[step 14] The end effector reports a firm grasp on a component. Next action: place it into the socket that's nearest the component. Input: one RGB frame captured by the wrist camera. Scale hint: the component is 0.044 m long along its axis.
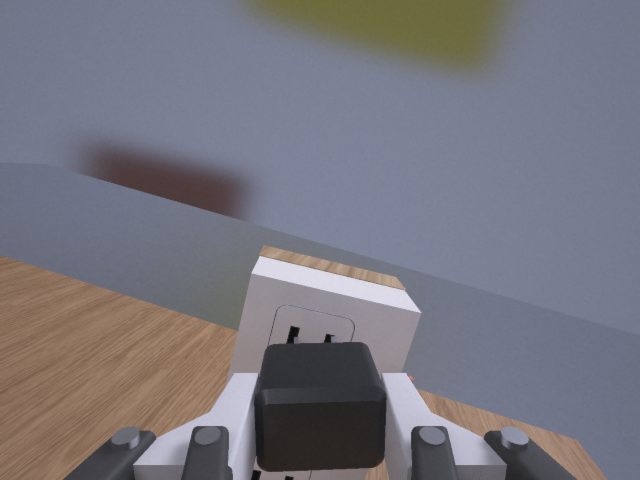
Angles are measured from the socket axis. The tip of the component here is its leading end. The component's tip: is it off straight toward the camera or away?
Away, by 1.5°.
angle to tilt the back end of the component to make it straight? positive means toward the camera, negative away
-1.5°
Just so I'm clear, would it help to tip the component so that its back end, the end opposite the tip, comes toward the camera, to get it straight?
No
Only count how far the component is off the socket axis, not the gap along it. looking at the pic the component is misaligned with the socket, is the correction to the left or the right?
to the left
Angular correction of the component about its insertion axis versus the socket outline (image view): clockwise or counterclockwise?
clockwise
